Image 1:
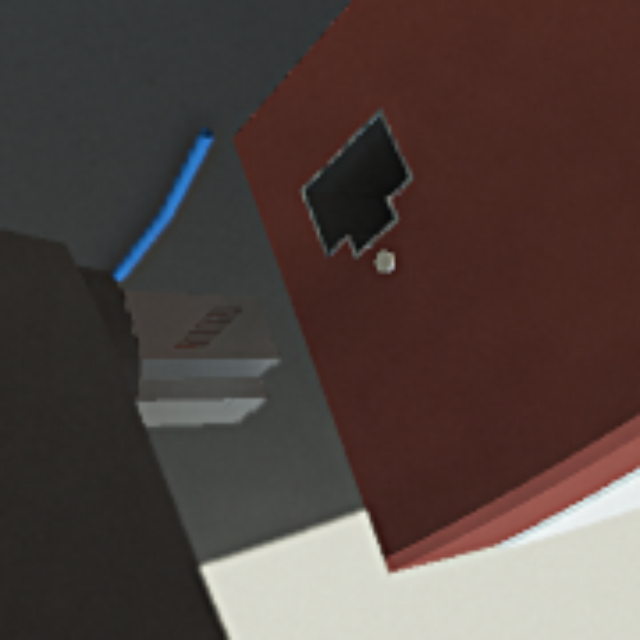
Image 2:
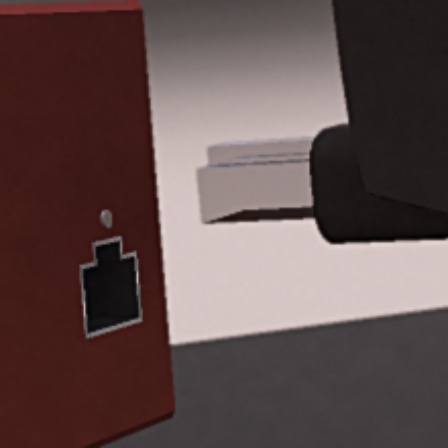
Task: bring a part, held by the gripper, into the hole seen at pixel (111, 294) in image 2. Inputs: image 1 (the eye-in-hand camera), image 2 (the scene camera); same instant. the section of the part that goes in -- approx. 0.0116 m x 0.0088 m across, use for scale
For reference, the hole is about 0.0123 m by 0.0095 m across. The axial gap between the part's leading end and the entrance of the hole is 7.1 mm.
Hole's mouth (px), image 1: (353, 184)
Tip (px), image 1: (237, 358)
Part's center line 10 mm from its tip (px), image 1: (147, 358)
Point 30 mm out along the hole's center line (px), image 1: (69, 145)
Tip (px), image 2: (219, 189)
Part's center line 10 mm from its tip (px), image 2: (294, 185)
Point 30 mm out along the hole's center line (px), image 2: (351, 286)
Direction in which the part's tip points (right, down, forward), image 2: [-0.92, 0.07, 0.39]
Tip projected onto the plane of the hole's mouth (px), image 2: (166, 192)
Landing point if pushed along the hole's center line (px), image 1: (293, 358)
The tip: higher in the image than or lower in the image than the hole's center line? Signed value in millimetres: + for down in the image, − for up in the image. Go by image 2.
-12
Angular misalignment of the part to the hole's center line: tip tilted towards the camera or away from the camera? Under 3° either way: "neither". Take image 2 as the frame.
neither
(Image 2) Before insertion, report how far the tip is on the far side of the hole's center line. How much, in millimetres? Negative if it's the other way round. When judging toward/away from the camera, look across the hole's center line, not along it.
14
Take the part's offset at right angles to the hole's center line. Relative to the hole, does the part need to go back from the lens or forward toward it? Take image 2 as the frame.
Forward toward the lens, 14 mm.
